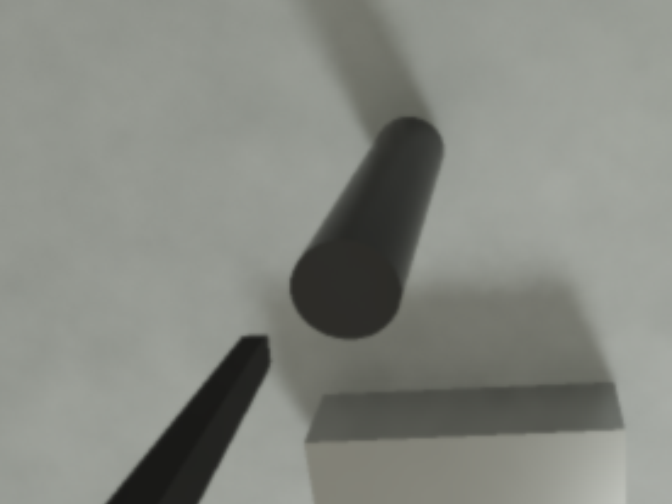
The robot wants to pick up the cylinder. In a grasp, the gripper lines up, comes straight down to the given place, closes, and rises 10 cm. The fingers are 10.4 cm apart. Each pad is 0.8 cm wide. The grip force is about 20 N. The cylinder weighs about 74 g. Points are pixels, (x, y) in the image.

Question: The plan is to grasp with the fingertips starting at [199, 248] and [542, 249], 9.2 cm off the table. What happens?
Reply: It's held firmly, and lifts cleanly.
